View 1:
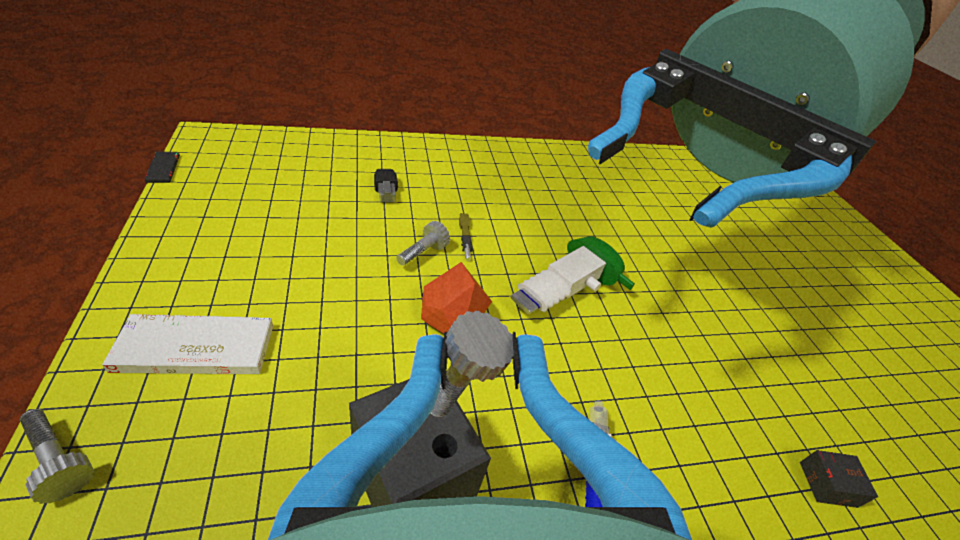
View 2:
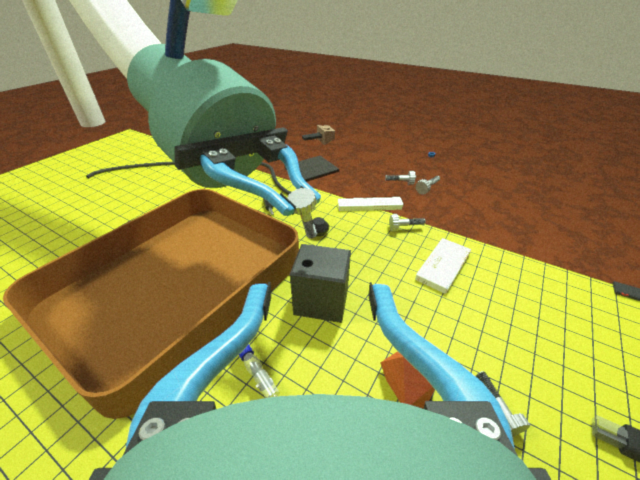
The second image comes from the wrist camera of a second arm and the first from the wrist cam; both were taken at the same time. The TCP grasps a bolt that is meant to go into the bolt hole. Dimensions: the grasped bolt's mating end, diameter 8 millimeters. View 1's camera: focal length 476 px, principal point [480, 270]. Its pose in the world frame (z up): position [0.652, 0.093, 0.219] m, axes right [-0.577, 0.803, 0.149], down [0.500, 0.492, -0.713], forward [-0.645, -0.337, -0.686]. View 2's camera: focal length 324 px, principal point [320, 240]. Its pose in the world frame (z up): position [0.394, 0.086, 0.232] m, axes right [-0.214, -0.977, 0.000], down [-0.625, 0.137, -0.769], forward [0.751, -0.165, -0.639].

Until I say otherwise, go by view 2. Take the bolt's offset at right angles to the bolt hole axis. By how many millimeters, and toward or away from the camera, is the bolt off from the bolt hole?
3.4 mm away from the camera.
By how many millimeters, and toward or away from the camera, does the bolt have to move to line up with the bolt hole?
3.4 mm toward the camera.
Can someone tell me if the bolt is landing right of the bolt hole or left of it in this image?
It's landing right of it.
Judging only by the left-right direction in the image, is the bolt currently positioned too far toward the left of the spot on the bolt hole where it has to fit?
No
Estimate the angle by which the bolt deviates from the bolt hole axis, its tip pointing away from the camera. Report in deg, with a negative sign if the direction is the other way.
11
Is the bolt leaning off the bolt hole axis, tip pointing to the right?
yes
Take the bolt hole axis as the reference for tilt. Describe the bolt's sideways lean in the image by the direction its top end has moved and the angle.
Left, 10°
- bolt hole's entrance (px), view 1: [444, 445]
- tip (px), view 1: [437, 406]
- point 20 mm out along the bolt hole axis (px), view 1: [450, 418]
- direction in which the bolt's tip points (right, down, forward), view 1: [-0.39, 0.67, 0.63]
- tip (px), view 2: [311, 234]
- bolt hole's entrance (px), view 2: [307, 263]
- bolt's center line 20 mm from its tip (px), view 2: [306, 216]
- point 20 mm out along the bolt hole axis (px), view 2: [306, 244]
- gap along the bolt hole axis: 26.5 mm
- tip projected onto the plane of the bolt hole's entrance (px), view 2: [311, 260]
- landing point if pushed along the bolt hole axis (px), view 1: [431, 444]
